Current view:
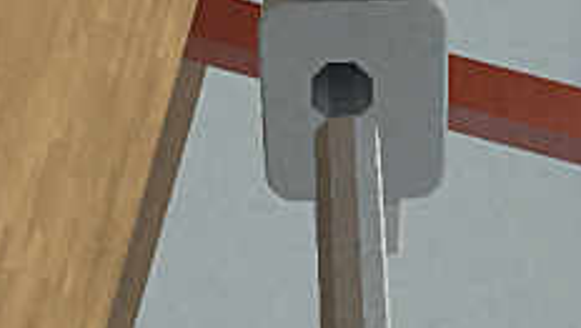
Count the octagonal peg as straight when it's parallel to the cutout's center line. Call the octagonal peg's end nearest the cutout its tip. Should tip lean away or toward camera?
away
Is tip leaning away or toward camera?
toward
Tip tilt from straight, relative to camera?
31° toward the camera.
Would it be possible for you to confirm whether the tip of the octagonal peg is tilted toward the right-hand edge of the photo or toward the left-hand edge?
It is tilted toward the left-hand edge.
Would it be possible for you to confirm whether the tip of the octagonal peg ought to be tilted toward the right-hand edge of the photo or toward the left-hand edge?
It ought to be tilted toward the right-hand edge.
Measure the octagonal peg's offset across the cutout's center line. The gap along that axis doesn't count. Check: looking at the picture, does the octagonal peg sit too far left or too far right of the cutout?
Too far right
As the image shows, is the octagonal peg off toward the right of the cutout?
Yes
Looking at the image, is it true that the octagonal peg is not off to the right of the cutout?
No
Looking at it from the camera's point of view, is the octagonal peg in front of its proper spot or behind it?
front
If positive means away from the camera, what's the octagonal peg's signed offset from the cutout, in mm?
-1.8 mm
